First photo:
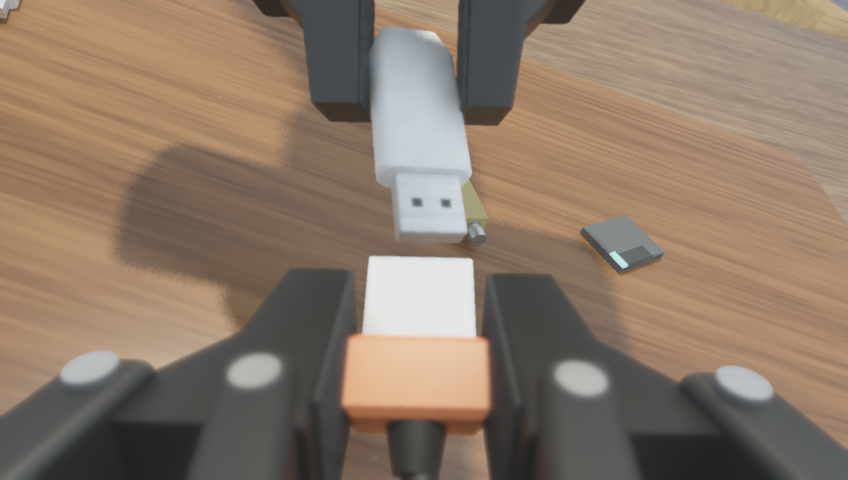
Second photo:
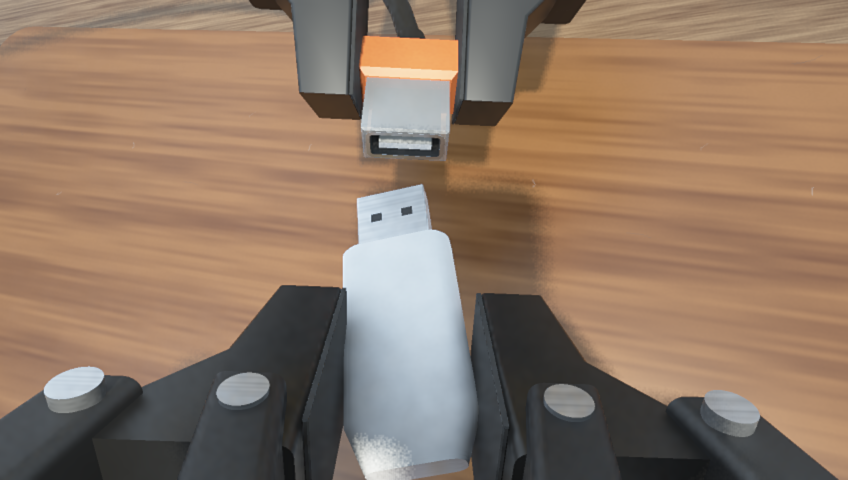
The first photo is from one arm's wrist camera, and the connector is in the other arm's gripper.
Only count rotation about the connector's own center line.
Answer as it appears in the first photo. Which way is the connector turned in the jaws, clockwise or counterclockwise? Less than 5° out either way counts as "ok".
Clockwise
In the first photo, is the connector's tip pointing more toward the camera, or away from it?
Toward
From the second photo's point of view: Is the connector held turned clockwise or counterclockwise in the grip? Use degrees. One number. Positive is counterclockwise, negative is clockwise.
+14
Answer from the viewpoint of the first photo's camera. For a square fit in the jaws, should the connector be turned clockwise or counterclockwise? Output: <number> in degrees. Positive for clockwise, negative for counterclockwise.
-14
